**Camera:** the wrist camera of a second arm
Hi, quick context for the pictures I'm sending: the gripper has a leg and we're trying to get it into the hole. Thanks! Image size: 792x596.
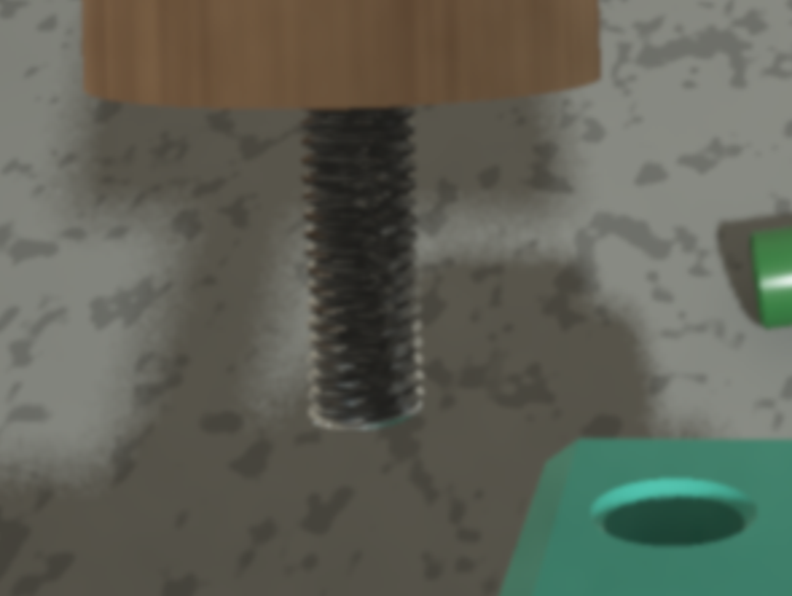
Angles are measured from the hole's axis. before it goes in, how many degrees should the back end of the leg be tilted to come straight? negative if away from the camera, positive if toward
-3°

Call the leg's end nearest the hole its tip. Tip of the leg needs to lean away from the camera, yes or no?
No

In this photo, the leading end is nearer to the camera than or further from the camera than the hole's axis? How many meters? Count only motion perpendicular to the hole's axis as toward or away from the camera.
Further, 0.0087 m

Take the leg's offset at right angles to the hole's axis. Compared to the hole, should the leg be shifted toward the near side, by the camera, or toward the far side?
Toward the near side, 8.7 mm.
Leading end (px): (366, 411)
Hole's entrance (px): (673, 510)
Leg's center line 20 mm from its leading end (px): (355, 38)
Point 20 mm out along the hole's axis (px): (673, 100)
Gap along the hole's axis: 0.0029 m
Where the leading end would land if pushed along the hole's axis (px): (367, 464)
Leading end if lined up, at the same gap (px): (673, 452)
